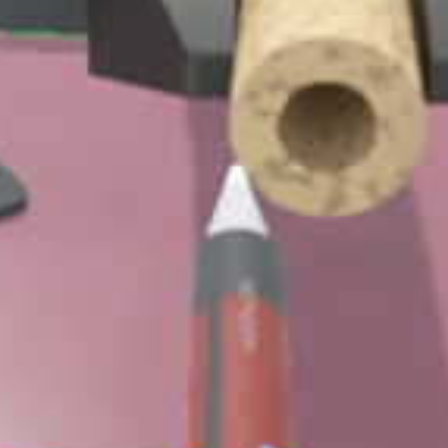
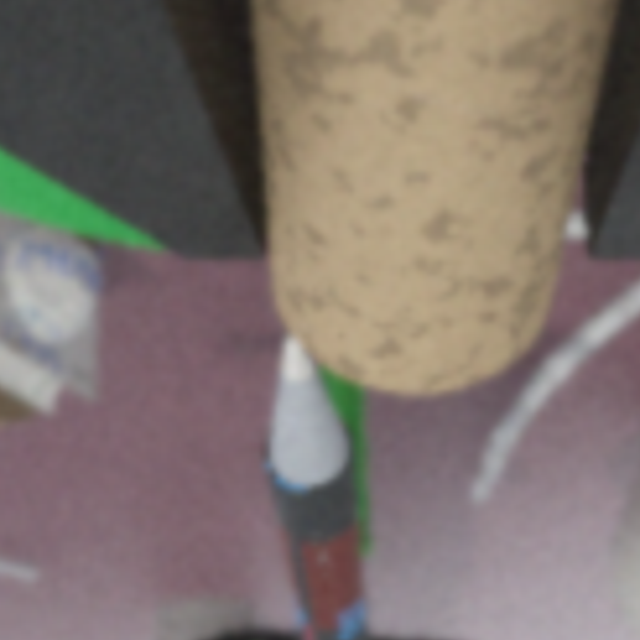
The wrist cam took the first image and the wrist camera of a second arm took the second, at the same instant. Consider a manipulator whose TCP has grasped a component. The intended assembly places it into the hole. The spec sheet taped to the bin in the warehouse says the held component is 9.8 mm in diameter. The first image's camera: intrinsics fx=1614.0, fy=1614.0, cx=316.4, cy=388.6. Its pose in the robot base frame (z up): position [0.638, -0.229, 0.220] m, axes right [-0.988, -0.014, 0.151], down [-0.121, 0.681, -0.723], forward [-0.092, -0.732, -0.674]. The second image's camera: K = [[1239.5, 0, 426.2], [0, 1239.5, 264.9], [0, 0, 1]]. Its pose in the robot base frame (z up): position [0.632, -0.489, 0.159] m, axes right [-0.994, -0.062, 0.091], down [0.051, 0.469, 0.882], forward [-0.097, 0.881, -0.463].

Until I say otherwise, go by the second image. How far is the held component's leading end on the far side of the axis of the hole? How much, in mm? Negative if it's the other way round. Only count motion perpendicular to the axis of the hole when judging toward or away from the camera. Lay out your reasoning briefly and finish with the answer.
The second image: leading end at (293, 336), hole at (413, 272)
The first image: leading end at (236, 169), hole at (327, 129)
Let g be the gap along the axis, d the offset away from the second image's camera, and s the offset to the right in the second image
s ≈ -10.6 mm
In the second image it looks 6.7 mm out along the axis: 0.6 g - 0.8 d - 0.07 s = 6.7
In the first image it looks 4.3 mm out along the axis: 0.41 g + 0.9 d + 0.1 s = 4.3
Solving: g = 11.1 mm, d = 0.9 mm
Answer: 0.9

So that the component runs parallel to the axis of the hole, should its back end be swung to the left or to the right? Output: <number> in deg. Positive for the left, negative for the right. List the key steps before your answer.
Leading end at (293, 336)
50 mm back along its center line: (323, 553)
If it were straight, that would be at (306, 561)
The difference has a component of 16.5 px to the right
At about 8.03 px/mm, that's 16.5 / 8.03 = 2.1 mm
Its back end leans asin(2.1 / 50) = 2° that way, so its leading end points to the left
Answer: 2

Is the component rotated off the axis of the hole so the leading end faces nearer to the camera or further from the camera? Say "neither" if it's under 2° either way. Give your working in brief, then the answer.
Leading end at (293, 336)
50 mm back along its center line: (323, 553)
If it were straight, that would be at (306, 561)
The difference has a component of 7.8 px further from the camera
At about 7.51 px/mm, that's 7.8 / 7.51 = 1.0 mm
Its back end leans asin(1.0 / 50) = 1° that way, so its leading end points nearer to the camera
Answer: neither
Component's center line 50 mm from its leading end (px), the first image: (238, 423)
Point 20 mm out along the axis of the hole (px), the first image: (329, 204)
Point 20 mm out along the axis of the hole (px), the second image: (404, 394)
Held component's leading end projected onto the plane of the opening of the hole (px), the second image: (289, 264)
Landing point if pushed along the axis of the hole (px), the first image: (240, 129)

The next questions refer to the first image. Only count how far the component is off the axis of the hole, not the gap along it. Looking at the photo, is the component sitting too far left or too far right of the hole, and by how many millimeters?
Too far left, 10.7 mm

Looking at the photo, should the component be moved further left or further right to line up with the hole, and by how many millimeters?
Further right, 10.7 mm
